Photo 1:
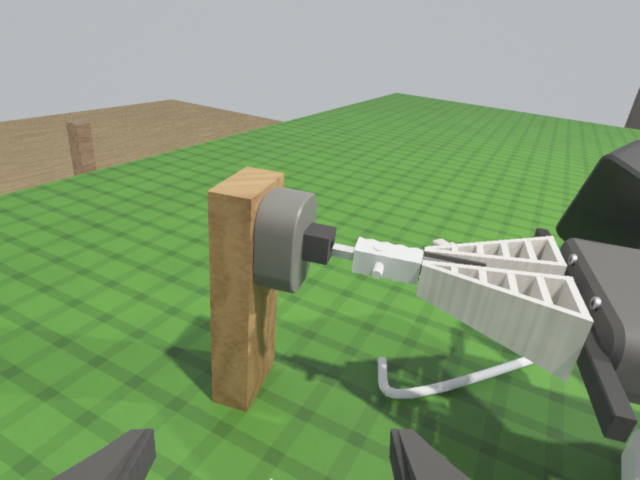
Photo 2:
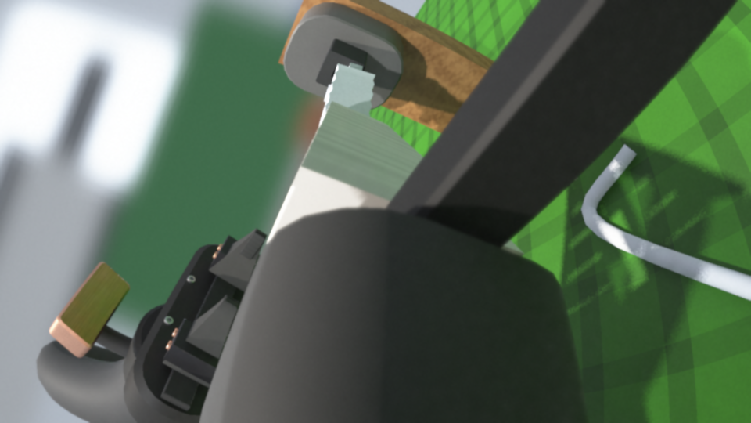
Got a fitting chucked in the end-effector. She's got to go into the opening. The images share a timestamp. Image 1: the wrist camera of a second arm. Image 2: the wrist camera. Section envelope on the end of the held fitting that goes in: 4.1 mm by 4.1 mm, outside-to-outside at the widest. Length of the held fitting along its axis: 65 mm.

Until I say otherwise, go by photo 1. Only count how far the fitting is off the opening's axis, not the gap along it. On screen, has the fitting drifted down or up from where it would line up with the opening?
Down
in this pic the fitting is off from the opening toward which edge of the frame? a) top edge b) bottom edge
b
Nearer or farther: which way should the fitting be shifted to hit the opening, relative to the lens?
Nearer
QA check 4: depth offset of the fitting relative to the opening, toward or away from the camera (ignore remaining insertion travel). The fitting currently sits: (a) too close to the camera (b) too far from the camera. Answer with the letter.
b
